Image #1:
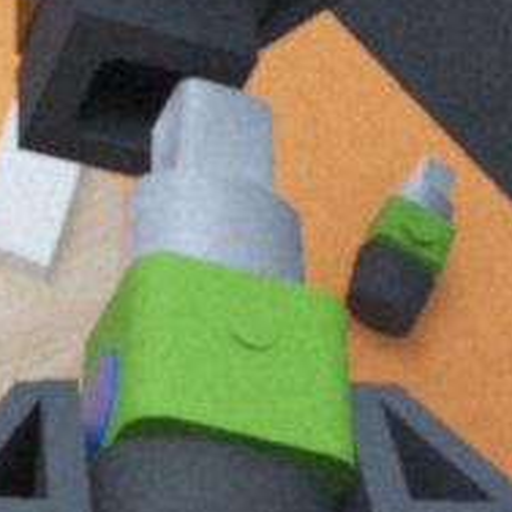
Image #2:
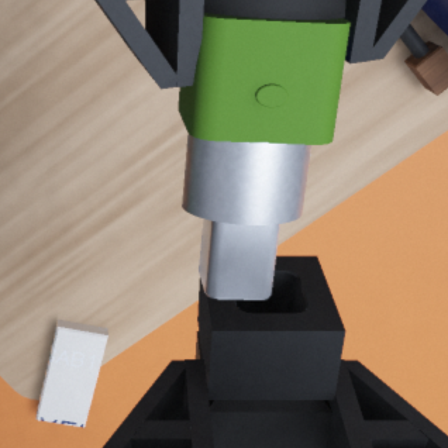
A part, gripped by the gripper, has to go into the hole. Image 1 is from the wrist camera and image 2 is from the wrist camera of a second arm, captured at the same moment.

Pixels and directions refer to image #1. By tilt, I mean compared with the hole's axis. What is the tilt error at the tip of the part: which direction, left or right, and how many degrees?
Right, 7°

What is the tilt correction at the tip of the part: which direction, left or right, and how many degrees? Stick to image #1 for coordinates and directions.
Left, 7°

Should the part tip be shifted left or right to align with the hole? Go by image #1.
Left

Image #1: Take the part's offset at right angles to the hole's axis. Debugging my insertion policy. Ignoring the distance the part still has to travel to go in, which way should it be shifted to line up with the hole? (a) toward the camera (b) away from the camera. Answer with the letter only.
b

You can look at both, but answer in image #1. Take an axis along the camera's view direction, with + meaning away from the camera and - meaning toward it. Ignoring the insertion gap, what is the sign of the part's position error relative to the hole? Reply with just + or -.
-

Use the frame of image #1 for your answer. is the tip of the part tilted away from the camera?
no

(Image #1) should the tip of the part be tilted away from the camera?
yes
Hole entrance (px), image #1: (135, 105)
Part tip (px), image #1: (211, 117)
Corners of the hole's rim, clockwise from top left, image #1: (104, 54), (203, 79), (164, 153), (69, 130)
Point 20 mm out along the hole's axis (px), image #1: (154, 296)
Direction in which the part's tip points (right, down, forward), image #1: [0.12, -0.70, 0.71]
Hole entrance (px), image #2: (268, 290)
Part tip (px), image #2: (233, 284)
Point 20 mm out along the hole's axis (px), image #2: (284, 140)
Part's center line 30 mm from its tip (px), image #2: (262, 20)
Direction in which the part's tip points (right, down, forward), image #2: [-0.05, 0.94, 0.33]
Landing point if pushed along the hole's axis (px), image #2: (231, 307)
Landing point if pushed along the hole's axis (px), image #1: (207, 89)

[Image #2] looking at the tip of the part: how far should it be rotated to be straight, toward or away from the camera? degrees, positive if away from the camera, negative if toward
+9°
